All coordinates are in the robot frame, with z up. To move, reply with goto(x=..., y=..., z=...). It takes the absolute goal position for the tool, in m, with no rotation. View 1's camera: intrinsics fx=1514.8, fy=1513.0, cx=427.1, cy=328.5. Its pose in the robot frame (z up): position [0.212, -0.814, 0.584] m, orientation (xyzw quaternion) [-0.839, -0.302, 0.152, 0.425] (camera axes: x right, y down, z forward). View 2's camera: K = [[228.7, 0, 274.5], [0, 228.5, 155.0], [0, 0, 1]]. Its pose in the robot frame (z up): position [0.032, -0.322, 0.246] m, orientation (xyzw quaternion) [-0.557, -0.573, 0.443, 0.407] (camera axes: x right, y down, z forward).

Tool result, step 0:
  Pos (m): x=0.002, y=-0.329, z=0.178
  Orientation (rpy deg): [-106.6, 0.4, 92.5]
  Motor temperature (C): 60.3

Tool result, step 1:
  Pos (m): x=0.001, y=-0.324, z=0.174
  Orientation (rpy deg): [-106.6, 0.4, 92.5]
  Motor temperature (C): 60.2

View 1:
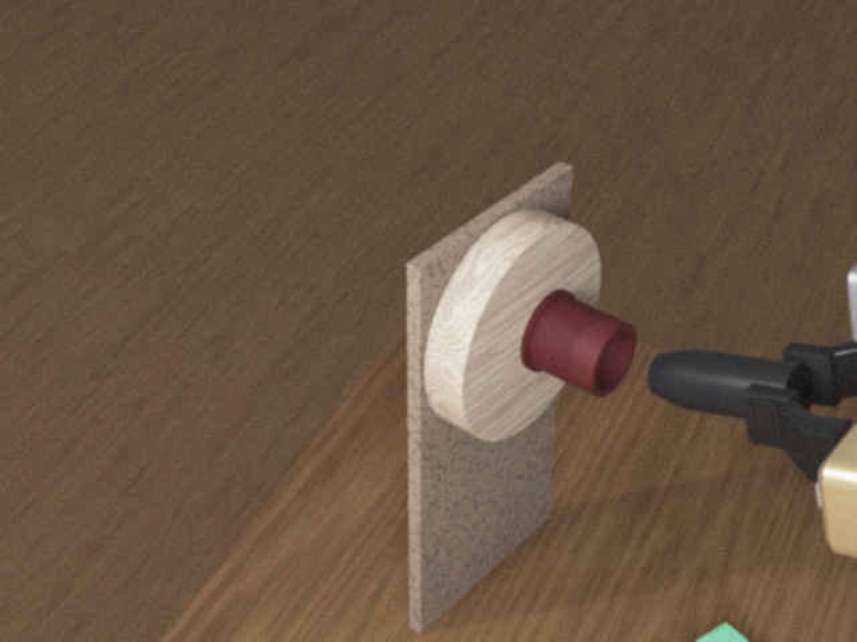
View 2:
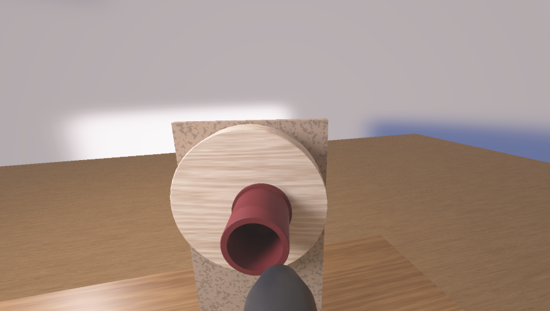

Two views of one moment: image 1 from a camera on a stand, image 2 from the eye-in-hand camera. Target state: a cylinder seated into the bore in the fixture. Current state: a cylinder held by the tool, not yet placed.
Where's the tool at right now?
x=0.001, y=-0.324, z=0.174

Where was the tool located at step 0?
x=0.002, y=-0.329, z=0.178
